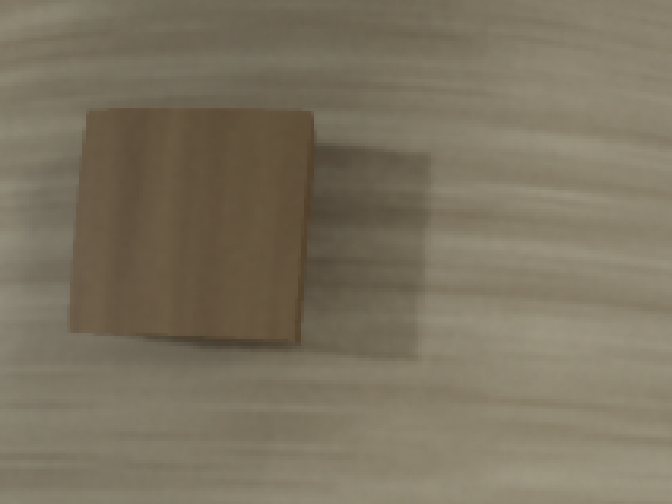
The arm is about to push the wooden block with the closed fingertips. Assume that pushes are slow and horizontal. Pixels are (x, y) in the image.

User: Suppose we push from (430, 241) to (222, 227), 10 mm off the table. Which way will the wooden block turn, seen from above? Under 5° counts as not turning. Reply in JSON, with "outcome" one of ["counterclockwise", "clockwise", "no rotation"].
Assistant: {"outcome": "no rotation"}
